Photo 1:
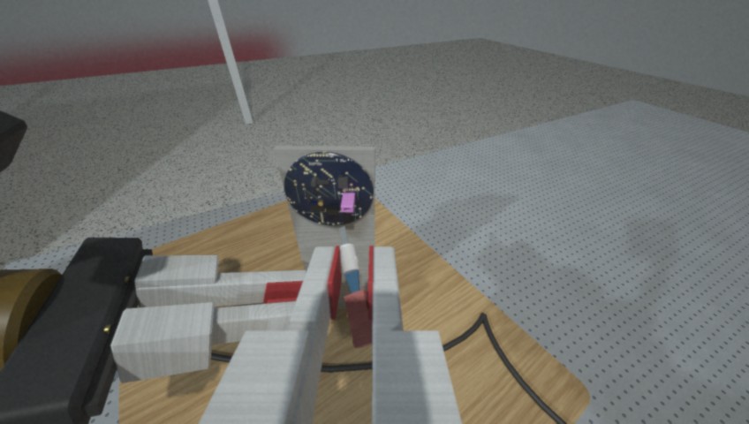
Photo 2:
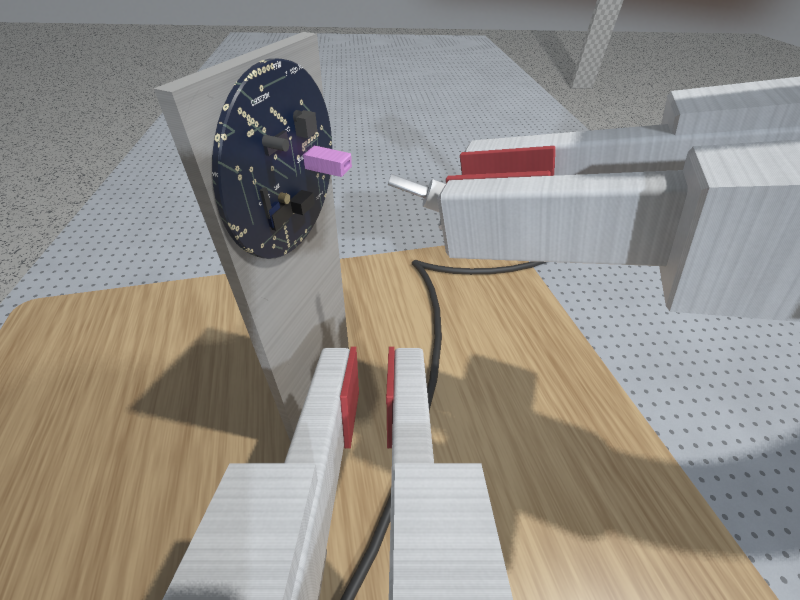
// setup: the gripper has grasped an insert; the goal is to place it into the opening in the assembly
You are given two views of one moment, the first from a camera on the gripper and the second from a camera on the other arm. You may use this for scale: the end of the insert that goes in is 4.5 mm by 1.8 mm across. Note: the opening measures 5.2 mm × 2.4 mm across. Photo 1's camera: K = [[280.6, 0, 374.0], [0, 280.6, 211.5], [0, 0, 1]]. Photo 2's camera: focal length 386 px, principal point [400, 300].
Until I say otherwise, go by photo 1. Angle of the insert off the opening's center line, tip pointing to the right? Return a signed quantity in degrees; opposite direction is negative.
-17.4
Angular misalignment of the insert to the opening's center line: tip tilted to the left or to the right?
left
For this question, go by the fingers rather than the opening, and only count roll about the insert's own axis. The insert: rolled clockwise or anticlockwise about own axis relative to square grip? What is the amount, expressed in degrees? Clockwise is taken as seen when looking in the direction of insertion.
Can't tell exactly from this view: somewhere between 13.0° anticlockwise and 48.0° anticlockwise. A closer look or another angle would help.
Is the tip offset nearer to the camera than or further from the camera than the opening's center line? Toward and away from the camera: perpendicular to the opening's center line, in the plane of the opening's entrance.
further
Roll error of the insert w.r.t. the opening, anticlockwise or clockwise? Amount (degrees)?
Hard to tell from this view: probably between 14.0° anticlockwise and 49.0° anticlockwise. I'd look again from closer, or from another side.
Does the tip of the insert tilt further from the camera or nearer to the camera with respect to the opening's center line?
nearer
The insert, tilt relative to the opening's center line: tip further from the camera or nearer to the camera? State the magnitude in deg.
nearer, 14.6°
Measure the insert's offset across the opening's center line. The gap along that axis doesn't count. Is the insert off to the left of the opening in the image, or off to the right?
It's off to the left.
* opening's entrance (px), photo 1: [347, 209]
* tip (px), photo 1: [342, 227]
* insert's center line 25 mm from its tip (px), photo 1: [349, 264]
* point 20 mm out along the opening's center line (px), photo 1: [344, 230]
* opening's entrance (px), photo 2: [347, 165]
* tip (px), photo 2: [389, 179]
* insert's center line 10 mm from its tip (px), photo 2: [416, 188]
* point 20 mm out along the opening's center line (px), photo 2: [398, 176]
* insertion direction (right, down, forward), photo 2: [-0.93, -0.28, 0.23]
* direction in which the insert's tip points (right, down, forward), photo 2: [-0.94, -0.29, -0.16]
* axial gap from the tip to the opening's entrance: 17 mm
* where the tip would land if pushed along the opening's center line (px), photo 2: [344, 169]
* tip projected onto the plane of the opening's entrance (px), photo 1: [344, 210]
